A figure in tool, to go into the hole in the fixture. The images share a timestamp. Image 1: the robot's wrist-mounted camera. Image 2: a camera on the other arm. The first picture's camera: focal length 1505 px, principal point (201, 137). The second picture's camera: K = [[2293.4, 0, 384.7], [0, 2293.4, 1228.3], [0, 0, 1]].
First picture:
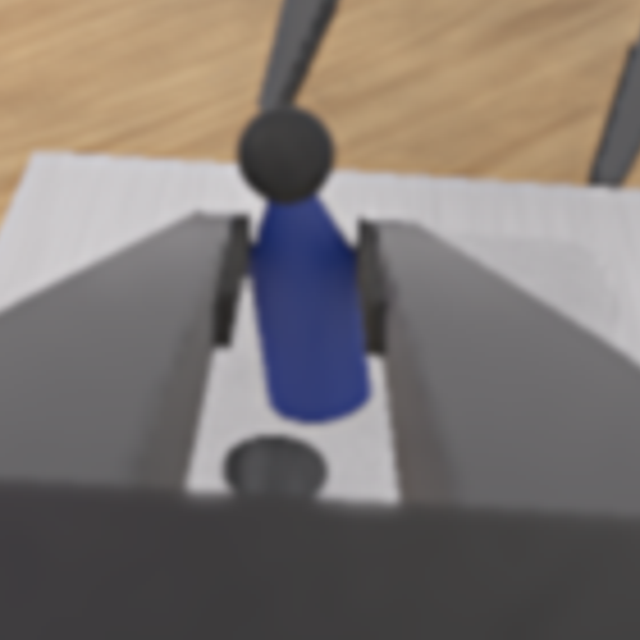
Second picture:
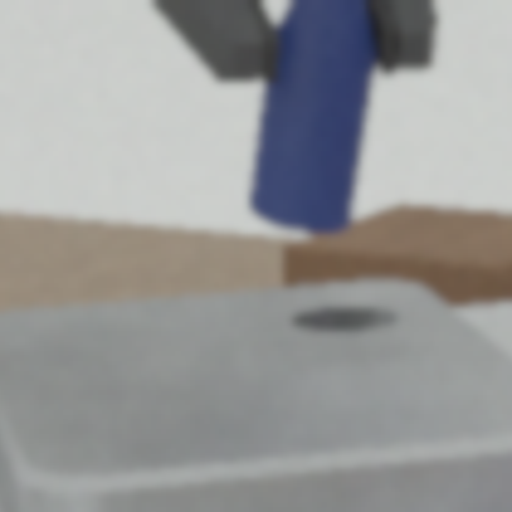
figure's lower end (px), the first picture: (320, 398)
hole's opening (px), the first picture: (274, 469)
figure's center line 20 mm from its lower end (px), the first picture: (298, 243)
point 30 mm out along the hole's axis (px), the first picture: (281, 263)
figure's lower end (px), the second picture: (299, 217)
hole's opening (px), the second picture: (344, 318)
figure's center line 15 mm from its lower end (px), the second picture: (318, 80)
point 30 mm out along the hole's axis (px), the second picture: (335, 41)
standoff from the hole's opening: 12 mm
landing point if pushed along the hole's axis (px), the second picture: (303, 321)
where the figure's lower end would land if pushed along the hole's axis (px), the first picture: (316, 474)
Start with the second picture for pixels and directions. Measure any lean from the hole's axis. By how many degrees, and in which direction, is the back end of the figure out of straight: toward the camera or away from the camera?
5°, toward the camera
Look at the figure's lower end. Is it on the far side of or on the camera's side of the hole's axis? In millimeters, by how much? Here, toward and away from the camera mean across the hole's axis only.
1 mm to the camera's side
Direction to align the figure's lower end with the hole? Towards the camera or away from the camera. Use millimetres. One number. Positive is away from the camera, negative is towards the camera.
1
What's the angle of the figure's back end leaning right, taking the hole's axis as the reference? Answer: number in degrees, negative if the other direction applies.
11
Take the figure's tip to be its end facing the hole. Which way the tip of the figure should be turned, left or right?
It should be turned to the right.
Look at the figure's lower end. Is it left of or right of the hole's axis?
left
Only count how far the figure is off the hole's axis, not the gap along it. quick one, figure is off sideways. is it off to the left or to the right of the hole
to the left
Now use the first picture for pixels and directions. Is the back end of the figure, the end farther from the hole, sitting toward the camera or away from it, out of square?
Away from it
